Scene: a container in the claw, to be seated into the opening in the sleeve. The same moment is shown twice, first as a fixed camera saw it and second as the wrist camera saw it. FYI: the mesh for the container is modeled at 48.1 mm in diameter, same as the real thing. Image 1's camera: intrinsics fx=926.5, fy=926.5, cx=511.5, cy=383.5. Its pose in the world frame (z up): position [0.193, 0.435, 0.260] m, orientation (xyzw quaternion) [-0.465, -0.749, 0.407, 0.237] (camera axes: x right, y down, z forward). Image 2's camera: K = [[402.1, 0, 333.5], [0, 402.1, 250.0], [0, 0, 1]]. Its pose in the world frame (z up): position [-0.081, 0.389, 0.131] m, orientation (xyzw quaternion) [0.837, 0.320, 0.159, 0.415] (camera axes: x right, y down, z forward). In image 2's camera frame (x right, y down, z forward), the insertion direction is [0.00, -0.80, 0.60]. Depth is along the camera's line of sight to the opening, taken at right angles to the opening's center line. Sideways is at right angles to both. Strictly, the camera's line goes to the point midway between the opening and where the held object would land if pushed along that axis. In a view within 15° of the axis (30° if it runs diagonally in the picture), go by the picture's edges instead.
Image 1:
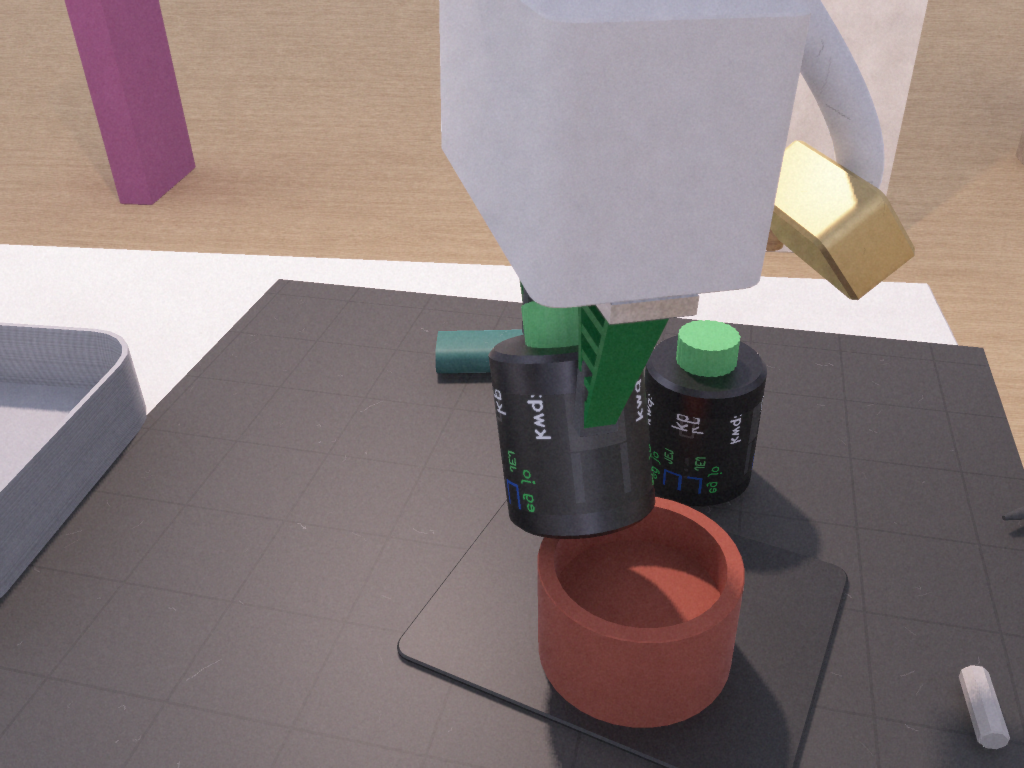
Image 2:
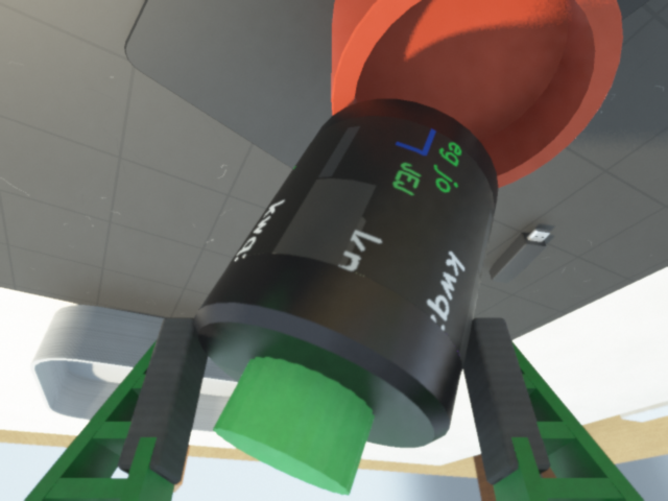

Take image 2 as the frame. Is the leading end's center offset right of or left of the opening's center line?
Left
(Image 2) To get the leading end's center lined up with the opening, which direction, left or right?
Right
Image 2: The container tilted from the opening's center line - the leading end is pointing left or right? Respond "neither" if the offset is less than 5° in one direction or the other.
Right
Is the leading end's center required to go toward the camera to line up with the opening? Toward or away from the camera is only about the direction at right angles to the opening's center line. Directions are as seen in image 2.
Yes
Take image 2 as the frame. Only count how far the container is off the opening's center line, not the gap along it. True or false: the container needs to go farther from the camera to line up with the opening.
False
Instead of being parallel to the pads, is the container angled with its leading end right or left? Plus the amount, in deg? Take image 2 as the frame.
21.5° right
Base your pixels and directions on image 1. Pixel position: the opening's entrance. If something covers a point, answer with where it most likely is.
(639, 561)
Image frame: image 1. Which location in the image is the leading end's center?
(582, 512)
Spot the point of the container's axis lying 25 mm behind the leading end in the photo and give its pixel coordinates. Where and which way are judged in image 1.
(574, 439)
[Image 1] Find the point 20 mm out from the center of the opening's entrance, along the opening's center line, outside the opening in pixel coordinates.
(643, 515)
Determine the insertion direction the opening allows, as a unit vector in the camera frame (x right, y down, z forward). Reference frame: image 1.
[0.02, 0.83, 0.56]
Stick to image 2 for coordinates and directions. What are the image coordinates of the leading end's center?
(399, 180)
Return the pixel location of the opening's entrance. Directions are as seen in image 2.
(467, 104)
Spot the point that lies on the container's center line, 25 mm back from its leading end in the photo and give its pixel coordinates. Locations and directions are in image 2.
(368, 253)
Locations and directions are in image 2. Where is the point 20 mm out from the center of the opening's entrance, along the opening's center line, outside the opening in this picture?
(485, 157)
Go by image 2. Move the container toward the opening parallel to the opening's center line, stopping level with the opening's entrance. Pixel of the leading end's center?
(395, 152)
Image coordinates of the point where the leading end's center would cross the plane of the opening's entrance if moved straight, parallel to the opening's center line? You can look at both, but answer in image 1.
(581, 537)
